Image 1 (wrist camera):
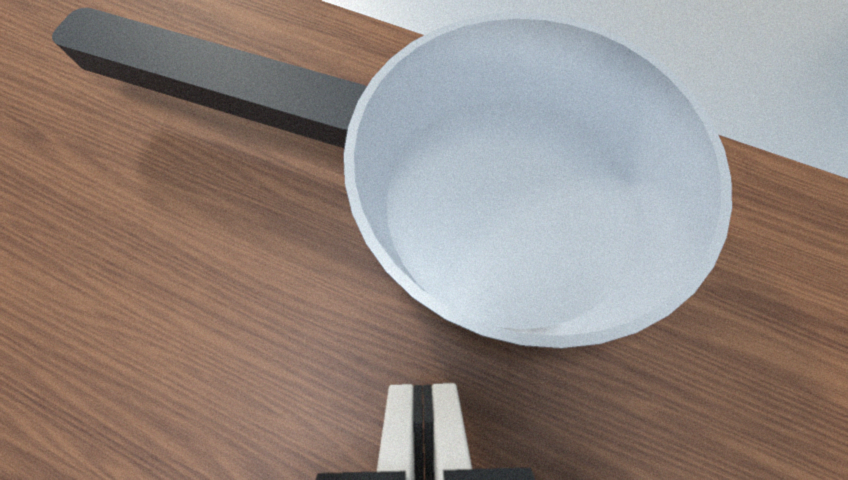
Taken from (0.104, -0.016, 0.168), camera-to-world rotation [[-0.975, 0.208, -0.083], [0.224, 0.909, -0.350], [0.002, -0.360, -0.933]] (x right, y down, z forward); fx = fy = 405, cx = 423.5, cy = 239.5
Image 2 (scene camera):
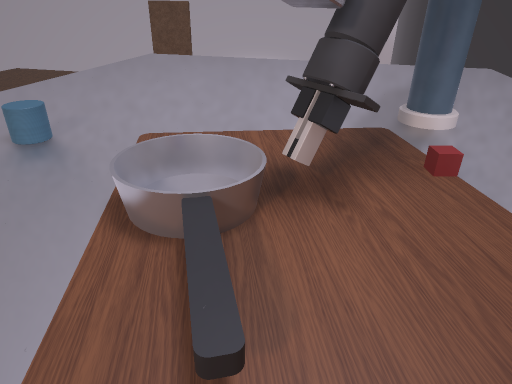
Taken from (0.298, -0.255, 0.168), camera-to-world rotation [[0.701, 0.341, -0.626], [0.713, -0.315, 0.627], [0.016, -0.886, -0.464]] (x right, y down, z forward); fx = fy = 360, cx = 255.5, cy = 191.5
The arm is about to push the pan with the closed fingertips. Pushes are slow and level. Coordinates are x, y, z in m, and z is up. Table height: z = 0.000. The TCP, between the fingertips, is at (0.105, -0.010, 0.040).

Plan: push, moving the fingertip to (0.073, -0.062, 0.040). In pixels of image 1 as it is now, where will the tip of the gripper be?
(481, 232)

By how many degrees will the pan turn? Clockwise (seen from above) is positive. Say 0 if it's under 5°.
0

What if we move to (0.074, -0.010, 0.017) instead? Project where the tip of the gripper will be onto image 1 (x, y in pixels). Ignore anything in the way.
(509, 393)

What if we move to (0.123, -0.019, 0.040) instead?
(356, 401)

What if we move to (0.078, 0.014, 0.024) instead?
(522, 475)

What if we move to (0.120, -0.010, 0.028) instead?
(376, 427)
